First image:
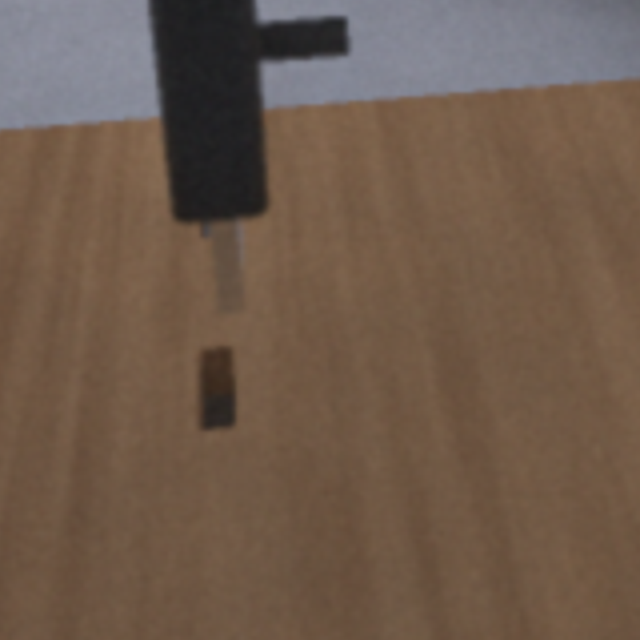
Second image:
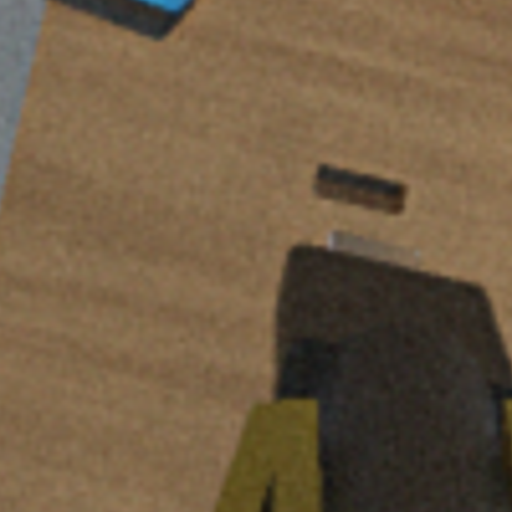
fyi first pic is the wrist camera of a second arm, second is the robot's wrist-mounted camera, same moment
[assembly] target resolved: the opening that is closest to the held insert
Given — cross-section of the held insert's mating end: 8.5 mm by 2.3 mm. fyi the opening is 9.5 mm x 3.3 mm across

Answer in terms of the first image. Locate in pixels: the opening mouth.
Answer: x=216, y=386
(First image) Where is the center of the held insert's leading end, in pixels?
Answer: x=230, y=279
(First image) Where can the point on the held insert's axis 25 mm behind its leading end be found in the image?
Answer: x=210, y=39
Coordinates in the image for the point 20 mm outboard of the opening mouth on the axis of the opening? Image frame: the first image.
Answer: x=200, y=213
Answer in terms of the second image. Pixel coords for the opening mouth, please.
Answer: x=359, y=189
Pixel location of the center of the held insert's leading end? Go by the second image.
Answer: x=372, y=251
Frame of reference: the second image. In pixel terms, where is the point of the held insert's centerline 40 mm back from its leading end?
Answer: x=405, y=450
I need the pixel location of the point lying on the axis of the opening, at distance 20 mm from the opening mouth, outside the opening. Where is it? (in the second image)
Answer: x=370, y=258
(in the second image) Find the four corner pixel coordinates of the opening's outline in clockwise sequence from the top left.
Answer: x=317, y=162, x=408, y=184, x=401, y=217, x=311, y=195
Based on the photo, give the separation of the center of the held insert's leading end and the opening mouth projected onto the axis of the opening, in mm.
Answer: 11.4 mm
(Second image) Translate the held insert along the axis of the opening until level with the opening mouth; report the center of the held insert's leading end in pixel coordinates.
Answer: x=366, y=212
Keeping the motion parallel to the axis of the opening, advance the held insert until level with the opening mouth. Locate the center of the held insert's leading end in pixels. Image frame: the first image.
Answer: x=238, y=374
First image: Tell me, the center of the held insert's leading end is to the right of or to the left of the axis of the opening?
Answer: right
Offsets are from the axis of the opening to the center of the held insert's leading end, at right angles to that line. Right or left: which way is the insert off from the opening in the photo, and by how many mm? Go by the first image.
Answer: Right, 2.1 mm
